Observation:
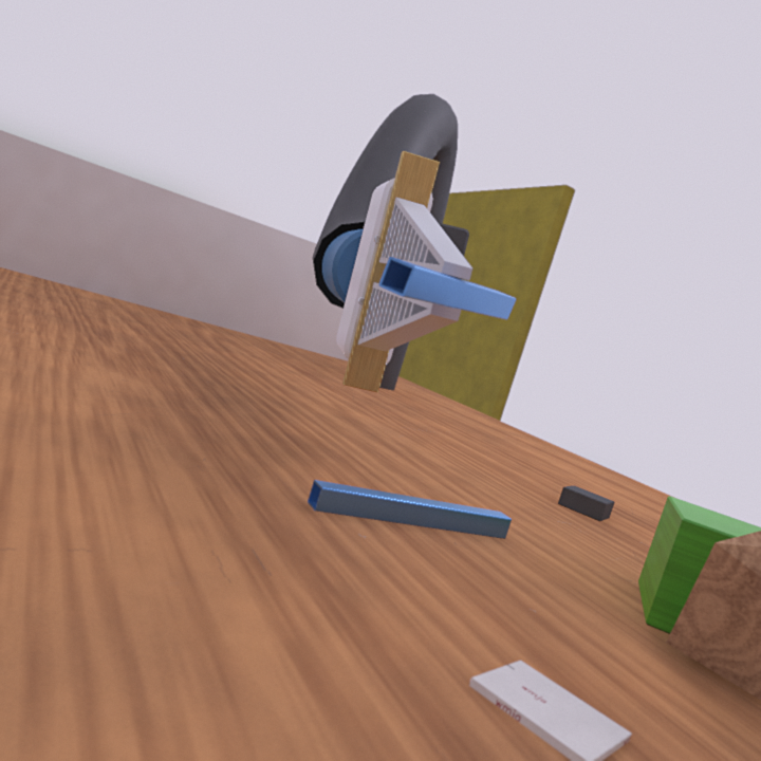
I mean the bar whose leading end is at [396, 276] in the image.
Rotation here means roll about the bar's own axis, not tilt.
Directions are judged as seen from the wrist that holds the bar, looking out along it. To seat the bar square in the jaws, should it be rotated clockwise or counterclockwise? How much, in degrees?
Clockwise, 7 degrees
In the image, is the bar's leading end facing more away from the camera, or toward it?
Toward
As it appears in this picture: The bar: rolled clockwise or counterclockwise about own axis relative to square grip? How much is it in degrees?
Clockwise, 7 degrees
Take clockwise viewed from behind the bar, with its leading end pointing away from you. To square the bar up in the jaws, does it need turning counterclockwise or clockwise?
Clockwise
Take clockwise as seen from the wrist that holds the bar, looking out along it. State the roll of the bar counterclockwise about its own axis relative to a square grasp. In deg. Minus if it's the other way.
7
